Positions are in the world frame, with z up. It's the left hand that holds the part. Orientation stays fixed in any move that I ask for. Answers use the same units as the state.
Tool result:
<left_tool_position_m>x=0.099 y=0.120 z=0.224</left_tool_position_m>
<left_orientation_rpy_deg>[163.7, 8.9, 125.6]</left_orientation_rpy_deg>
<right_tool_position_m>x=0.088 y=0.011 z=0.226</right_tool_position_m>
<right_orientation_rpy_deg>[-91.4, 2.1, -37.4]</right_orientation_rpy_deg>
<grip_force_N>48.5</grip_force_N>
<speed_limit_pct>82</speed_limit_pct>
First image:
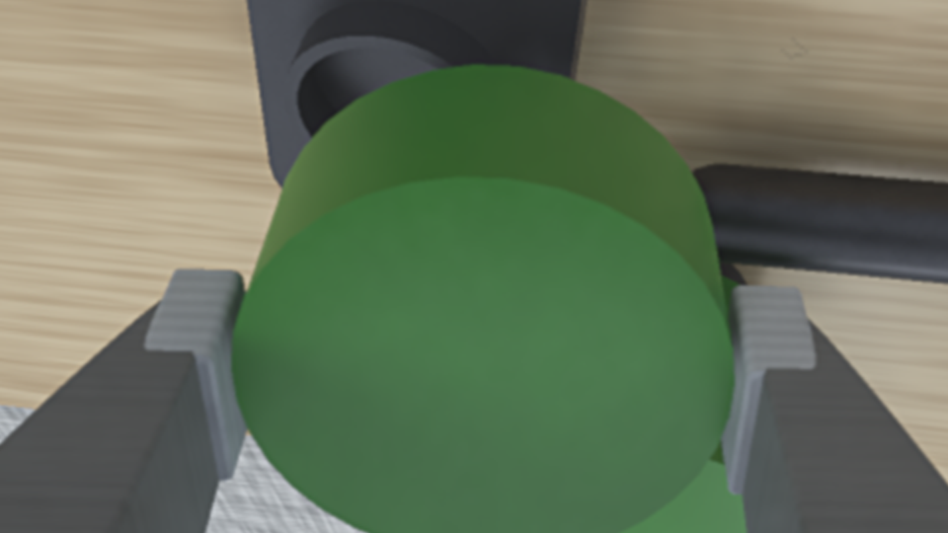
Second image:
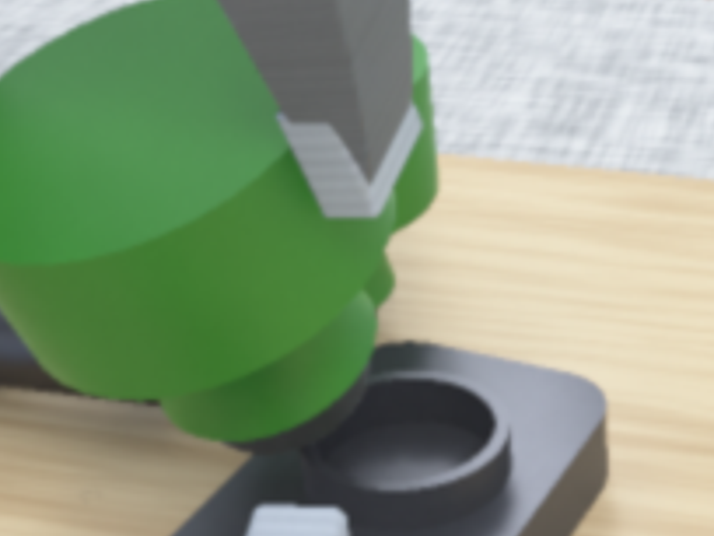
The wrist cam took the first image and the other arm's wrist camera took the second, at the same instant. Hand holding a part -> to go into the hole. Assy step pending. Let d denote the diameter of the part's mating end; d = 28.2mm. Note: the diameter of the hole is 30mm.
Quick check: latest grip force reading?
48.5 N

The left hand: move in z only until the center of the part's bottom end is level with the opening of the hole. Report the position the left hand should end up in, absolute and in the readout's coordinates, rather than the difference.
x=0.099 y=0.120 z=0.220
